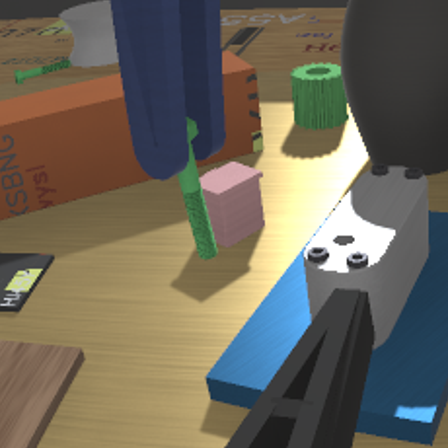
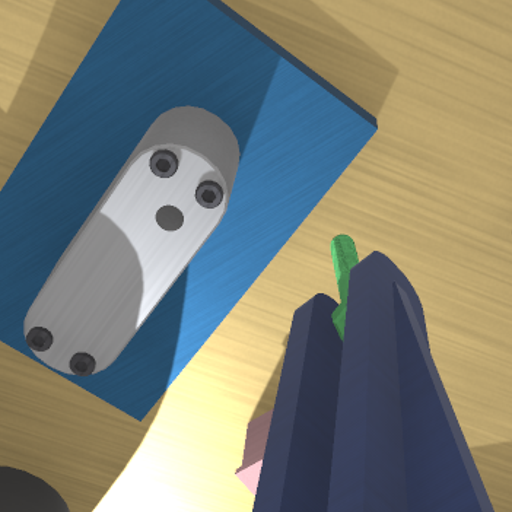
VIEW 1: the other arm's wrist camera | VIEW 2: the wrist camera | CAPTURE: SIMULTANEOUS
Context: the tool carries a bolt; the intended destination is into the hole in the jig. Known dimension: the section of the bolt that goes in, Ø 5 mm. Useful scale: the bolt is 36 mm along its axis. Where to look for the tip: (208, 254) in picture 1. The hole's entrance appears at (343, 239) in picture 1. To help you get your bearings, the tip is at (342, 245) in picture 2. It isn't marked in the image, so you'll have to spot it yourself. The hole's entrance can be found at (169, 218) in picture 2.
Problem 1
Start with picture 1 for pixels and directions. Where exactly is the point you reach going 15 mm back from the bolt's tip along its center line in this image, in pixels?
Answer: (195, 203)
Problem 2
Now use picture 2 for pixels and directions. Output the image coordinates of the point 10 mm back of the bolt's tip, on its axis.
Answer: (346, 264)
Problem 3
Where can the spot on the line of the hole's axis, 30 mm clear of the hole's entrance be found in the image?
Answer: (141, 289)
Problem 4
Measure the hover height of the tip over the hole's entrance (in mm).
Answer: 0
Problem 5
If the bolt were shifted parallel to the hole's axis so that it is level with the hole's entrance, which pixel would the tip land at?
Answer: (342, 244)
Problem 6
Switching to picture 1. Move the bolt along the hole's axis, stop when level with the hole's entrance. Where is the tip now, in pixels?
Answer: (208, 255)
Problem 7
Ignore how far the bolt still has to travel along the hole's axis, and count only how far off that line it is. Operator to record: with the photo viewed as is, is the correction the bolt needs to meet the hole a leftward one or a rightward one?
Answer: Rightward
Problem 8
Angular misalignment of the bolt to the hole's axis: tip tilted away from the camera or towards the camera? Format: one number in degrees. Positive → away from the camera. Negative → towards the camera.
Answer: 5
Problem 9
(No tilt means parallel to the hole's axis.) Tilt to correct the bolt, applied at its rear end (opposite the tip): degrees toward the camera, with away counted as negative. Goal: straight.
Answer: -5°
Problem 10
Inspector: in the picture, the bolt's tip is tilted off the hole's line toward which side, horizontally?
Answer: Right
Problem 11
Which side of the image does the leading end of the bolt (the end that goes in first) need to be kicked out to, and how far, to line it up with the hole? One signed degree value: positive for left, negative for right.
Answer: 4°
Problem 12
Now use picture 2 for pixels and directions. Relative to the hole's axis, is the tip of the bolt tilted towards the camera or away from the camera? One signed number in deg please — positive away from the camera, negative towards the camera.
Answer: 5
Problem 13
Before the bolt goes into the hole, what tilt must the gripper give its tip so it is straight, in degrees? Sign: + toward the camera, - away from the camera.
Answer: +5°
